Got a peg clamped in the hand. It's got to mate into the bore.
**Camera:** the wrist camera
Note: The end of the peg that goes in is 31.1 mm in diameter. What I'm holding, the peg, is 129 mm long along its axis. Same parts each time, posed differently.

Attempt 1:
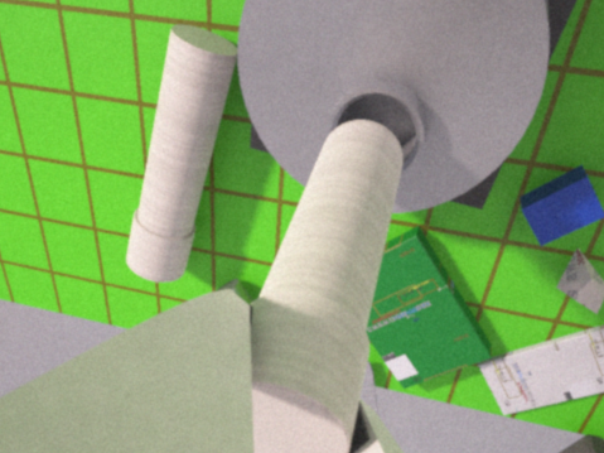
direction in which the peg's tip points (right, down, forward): [0.25, -0.72, 0.64]

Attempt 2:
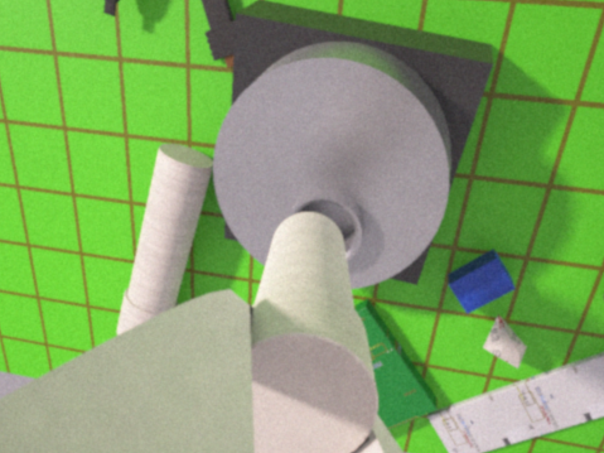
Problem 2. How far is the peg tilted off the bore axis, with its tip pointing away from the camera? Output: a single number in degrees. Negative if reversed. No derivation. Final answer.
17
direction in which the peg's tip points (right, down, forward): [0.06, -0.45, 0.89]

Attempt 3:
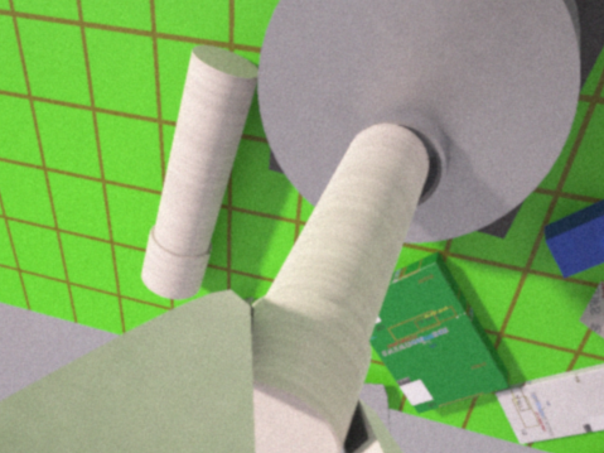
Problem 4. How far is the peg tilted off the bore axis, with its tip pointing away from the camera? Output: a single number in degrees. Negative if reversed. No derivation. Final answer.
0
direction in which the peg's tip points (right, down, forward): [0.34, -0.70, 0.63]

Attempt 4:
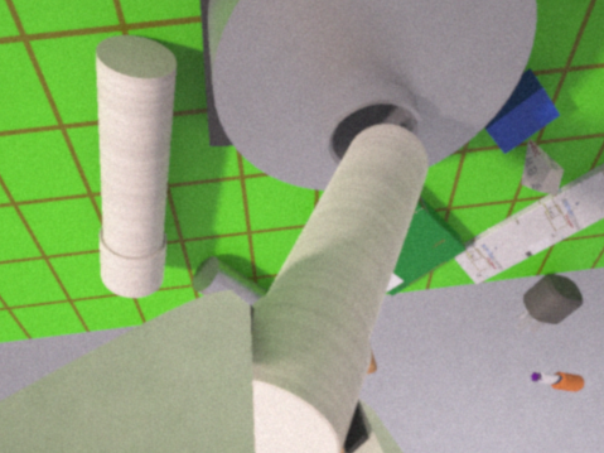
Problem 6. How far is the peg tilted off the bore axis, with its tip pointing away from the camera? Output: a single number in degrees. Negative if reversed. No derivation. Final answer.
26
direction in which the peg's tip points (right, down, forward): [0.34, -0.70, 0.63]

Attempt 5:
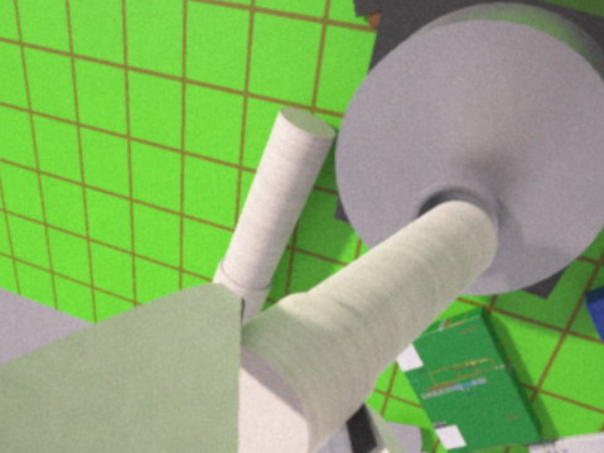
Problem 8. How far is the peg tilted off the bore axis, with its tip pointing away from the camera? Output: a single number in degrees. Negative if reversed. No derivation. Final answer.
5
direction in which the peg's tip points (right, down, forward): [0.59, -0.45, 0.67]

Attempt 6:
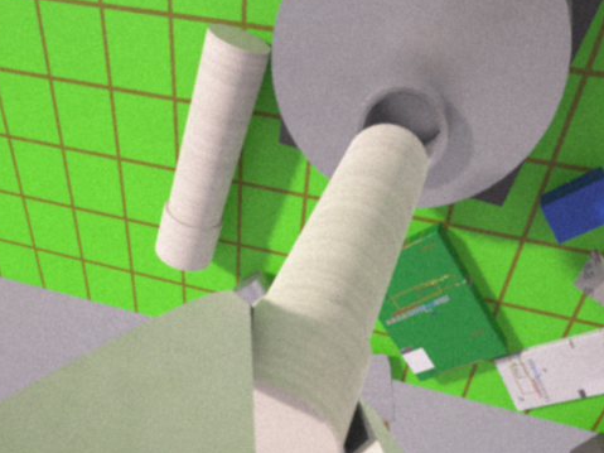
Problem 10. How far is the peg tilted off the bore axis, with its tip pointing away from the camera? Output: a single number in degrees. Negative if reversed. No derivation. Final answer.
0
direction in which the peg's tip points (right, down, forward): [0.34, -0.70, 0.63]

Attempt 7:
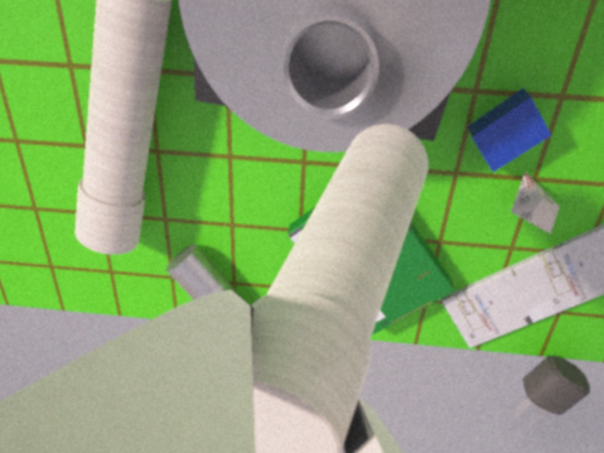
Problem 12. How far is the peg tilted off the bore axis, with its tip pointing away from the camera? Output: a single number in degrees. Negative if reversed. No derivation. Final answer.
2
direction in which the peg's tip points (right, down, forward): [0.34, -0.70, 0.63]

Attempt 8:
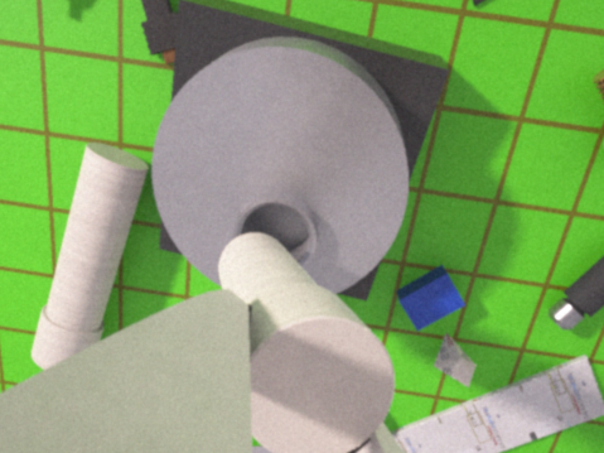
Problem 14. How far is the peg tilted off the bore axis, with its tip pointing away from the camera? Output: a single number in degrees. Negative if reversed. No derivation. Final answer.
19
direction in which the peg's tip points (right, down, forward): [-0.16, -0.36, 0.92]
